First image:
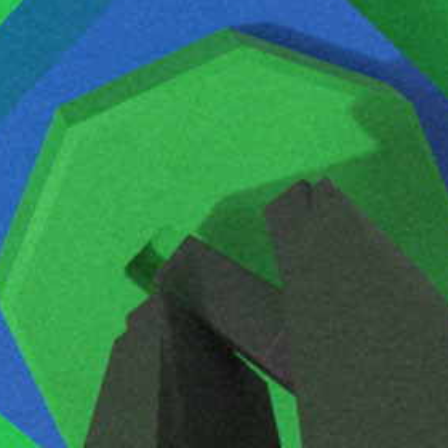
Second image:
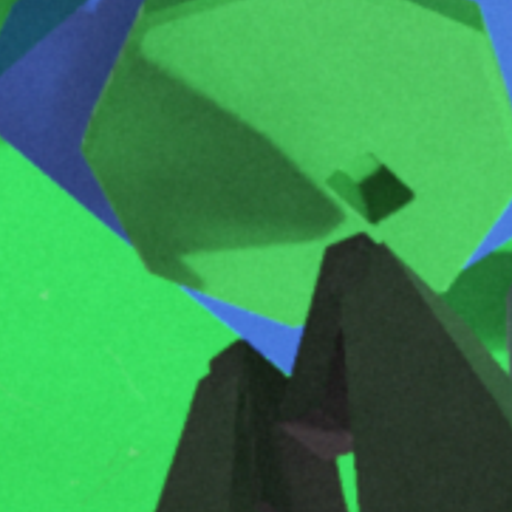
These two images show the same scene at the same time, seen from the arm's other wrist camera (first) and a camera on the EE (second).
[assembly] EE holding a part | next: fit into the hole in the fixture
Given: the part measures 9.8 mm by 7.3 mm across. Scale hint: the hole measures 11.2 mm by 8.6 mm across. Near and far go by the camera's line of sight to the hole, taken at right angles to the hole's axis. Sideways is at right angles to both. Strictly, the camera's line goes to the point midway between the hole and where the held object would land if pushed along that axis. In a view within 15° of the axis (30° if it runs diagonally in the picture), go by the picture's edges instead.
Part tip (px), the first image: [196, 280]
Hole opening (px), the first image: [174, 273]
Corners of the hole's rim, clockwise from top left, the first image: [167, 223], [226, 275], [181, 322], [122, 271]
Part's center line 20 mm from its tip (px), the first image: [269, 330]
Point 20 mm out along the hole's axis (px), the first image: [215, 350]
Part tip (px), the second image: [365, 257]
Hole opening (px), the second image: [369, 189]
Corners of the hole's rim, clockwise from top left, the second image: [321, 182], [367, 150], [417, 197], [371, 227]
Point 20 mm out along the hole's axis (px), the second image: [369, 281]
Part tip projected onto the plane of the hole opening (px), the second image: [366, 211]
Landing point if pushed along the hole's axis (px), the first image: [176, 243]

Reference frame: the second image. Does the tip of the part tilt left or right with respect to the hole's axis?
Right

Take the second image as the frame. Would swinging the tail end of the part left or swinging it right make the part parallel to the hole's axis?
Right

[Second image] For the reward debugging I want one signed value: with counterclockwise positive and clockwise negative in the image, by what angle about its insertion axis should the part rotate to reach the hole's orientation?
2°

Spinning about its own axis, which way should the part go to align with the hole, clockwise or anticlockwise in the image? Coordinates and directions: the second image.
It should go anticlockwise.

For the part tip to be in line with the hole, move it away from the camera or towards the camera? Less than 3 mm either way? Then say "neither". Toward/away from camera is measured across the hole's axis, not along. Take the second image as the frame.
Towards

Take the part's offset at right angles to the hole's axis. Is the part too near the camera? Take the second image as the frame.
No

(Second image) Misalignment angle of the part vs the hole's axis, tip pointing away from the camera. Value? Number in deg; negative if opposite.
-9

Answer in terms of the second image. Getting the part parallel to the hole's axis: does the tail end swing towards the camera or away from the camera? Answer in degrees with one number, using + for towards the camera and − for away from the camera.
+9

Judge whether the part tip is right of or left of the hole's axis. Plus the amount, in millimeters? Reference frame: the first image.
Right, 2.0 mm

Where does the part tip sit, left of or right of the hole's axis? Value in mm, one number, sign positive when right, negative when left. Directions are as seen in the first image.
+2.0

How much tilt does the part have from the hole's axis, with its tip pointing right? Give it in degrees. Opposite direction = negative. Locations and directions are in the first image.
-13
